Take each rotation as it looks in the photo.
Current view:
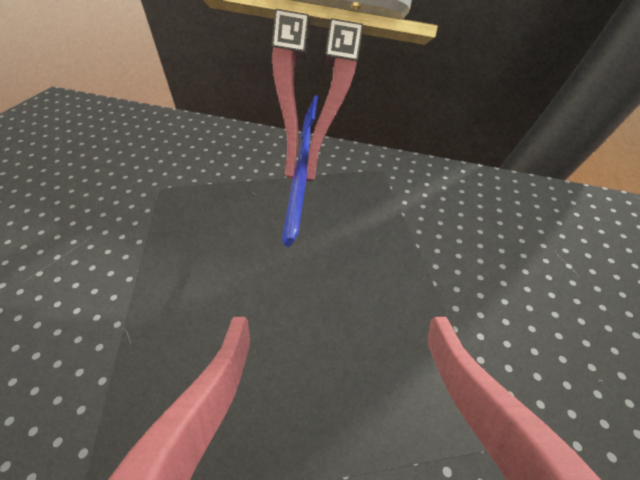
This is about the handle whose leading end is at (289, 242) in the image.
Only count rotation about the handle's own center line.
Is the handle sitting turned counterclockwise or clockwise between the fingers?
clockwise
